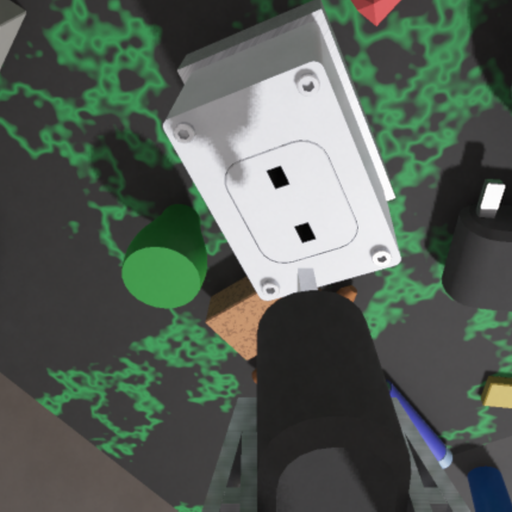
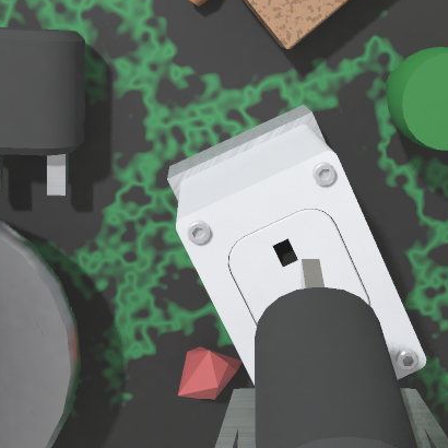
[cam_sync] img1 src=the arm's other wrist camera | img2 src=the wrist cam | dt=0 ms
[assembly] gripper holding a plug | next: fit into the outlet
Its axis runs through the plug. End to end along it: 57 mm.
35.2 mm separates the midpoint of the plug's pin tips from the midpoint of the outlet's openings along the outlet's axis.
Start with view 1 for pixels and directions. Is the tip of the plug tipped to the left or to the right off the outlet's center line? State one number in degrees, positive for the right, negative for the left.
-5
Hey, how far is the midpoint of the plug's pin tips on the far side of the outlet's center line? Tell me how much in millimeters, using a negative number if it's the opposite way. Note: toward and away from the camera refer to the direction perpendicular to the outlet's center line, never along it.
10
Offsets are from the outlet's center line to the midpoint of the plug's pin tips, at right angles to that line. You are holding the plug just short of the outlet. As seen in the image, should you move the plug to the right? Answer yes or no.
No
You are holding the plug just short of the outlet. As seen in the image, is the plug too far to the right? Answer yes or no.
Yes
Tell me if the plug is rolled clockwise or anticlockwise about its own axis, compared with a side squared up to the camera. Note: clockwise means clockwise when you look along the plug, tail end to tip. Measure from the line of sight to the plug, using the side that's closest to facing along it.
clockwise
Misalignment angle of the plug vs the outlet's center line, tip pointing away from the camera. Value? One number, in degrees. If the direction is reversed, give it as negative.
10
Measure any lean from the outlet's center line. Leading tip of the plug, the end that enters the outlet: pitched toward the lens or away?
Away
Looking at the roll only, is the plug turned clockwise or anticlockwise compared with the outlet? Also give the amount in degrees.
24° clockwise
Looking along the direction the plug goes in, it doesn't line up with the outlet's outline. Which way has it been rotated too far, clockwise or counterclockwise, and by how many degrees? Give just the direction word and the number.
clockwise 24
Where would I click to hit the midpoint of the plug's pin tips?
(303, 314)
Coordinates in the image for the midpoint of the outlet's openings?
(292, 205)
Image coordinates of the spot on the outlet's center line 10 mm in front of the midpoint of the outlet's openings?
(291, 224)
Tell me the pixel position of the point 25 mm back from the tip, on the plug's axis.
(313, 383)
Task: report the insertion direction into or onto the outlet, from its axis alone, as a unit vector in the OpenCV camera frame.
[0.08, -0.47, 0.88]
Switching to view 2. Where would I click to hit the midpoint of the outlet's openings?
(300, 285)
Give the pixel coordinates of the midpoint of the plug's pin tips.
(308, 310)
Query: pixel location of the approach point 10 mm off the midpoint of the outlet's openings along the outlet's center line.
(306, 301)
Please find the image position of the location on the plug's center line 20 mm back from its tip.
(317, 373)
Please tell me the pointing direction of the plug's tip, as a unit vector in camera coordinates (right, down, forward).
[0.00, -0.32, 0.95]
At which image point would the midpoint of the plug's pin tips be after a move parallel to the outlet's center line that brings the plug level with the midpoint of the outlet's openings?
(286, 252)
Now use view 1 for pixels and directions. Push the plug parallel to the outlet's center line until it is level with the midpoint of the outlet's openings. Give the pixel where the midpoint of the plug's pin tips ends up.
(303, 233)
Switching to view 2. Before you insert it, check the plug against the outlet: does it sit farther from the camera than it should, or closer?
Closer
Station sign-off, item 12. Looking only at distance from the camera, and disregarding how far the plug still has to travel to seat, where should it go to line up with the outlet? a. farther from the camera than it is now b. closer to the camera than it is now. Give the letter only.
a
